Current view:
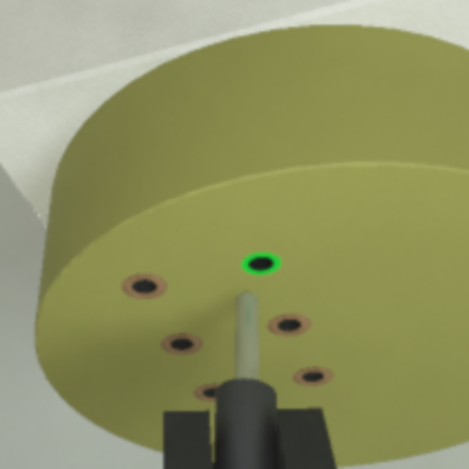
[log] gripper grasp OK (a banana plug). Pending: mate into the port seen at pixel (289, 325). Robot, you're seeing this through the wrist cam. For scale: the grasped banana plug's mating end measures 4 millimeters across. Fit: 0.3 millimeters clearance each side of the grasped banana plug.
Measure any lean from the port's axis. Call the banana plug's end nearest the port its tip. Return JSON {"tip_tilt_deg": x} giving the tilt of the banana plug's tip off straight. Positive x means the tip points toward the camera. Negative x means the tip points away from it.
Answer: {"tip_tilt_deg": -4}

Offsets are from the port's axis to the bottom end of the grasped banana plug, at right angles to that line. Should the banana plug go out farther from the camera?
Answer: Yes

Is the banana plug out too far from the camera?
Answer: No

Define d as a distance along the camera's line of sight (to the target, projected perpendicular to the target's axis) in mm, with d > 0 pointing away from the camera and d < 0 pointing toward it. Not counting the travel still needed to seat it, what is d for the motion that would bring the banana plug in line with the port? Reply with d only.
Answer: 11

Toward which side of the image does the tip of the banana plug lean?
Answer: Right

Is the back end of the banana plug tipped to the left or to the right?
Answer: left

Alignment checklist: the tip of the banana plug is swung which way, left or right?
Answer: right

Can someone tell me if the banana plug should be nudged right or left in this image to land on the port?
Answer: It should be nudged right.

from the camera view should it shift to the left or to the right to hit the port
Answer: to the right

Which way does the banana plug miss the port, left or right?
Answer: left
